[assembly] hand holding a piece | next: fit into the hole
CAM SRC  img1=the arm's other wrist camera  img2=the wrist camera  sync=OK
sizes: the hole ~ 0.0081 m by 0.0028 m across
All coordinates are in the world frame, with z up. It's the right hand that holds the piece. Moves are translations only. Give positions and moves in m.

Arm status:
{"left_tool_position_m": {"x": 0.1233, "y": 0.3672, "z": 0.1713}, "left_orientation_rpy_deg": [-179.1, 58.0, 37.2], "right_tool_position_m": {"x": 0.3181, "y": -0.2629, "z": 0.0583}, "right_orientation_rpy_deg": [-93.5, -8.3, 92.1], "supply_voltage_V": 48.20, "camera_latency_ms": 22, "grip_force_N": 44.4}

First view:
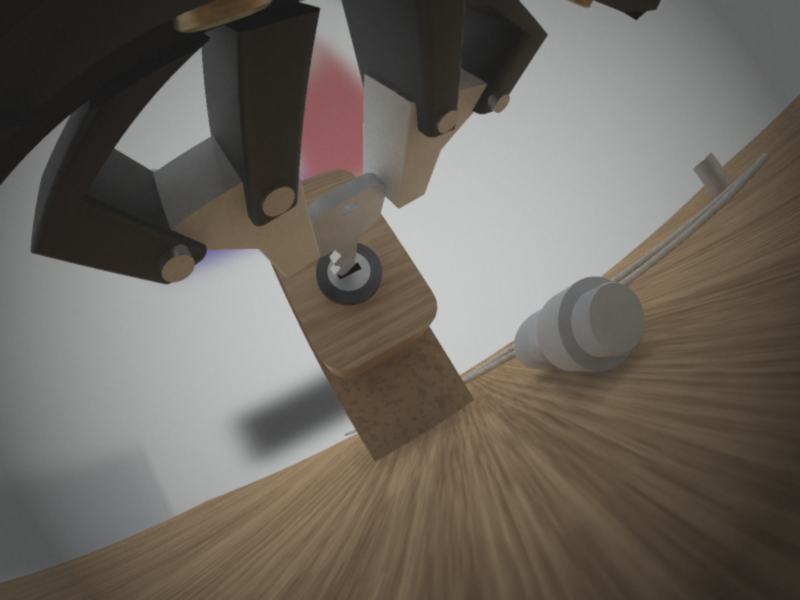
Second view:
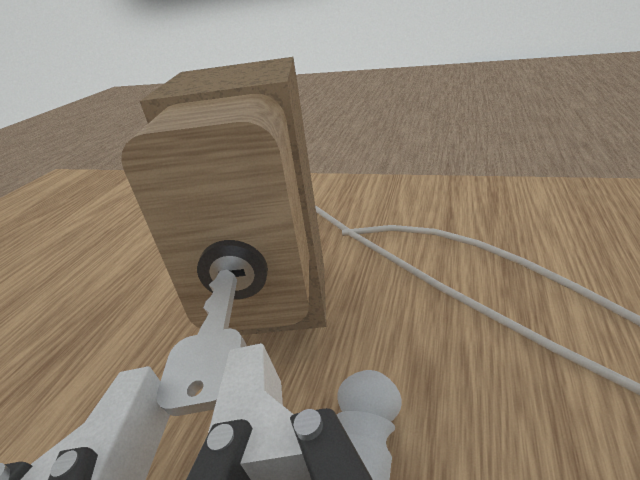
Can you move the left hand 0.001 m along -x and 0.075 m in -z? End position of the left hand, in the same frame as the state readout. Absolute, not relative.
{"x": 0.1223, "y": 0.3672, "z": 0.0963}
